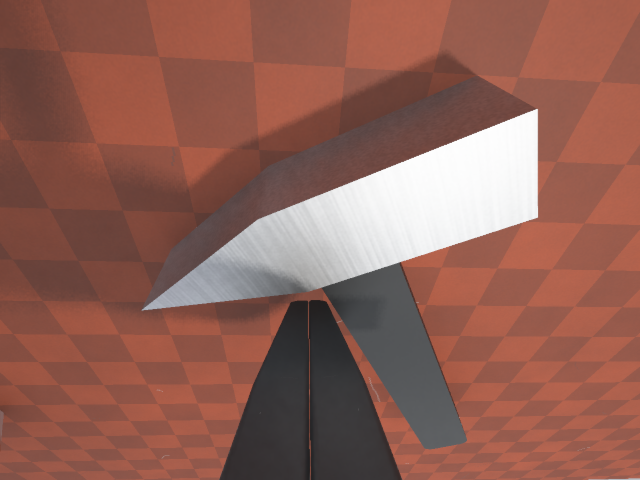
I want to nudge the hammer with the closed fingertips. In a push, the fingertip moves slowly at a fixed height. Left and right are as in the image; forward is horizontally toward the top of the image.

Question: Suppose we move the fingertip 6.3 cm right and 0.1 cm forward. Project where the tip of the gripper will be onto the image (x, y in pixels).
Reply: [474, 297]

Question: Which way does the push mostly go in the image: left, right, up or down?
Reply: right

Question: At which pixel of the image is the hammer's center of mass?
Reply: [353, 228]

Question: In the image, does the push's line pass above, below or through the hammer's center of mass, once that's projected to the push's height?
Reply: Below it

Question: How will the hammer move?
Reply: It slides, and turns counterclockwise by about 40° (seen from above).
